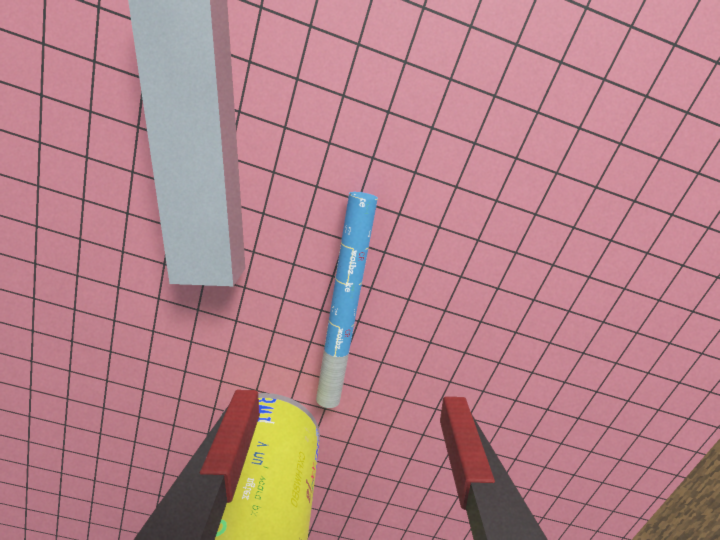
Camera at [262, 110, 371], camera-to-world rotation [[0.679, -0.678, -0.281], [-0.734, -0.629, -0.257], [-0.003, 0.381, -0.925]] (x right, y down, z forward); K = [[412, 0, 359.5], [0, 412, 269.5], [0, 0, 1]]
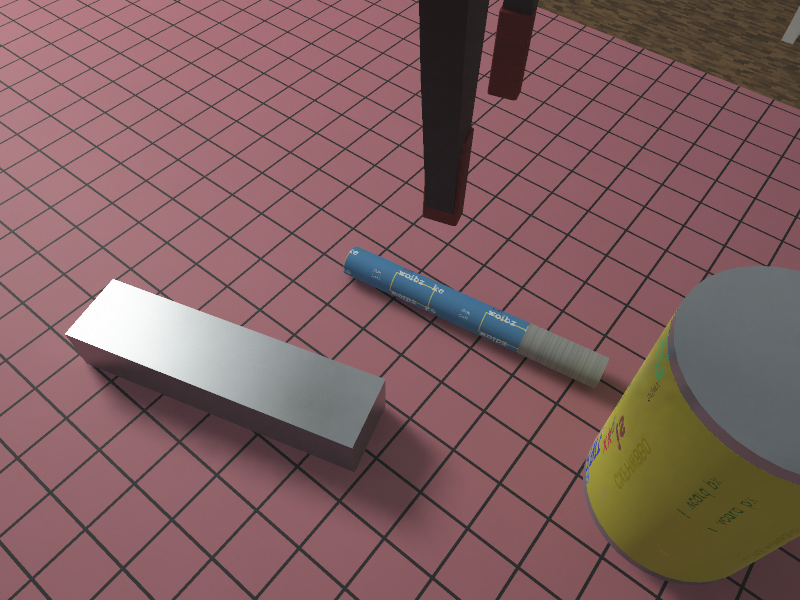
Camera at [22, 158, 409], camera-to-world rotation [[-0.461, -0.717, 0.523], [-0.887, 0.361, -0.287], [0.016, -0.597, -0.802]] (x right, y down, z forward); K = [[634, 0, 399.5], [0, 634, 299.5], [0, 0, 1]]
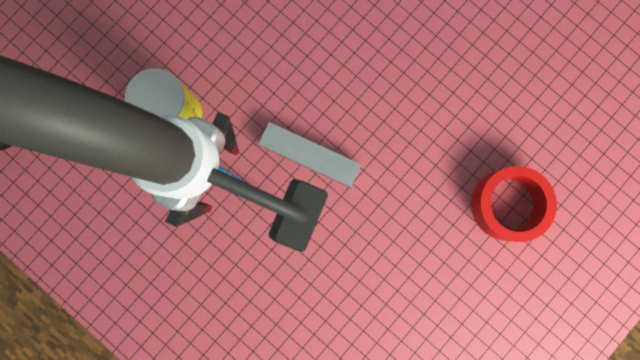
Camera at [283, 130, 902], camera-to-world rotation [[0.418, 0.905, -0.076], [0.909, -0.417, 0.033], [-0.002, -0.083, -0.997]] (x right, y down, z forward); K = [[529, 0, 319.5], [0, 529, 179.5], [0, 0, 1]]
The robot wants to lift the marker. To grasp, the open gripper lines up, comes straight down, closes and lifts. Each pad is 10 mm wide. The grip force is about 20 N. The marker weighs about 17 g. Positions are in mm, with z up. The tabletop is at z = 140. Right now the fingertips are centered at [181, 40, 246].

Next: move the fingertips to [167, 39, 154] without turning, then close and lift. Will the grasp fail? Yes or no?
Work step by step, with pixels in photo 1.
Open fingertips: [281, 311] and [397, 315]
Their height above the table: 14 mm
Way in: clear.
The fingers overlap it by 2 mm from their tips.
They meet a corner or a slope.
That's too steep for friction to hold.
Answer: Yes

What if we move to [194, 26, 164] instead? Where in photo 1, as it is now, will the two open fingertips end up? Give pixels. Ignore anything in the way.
[326, 303] and [448, 308]

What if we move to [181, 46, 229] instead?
[256, 366] and [422, 372]

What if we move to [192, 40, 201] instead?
[296, 323] and [442, 328]

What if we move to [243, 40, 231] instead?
[372, 275] and [558, 282]
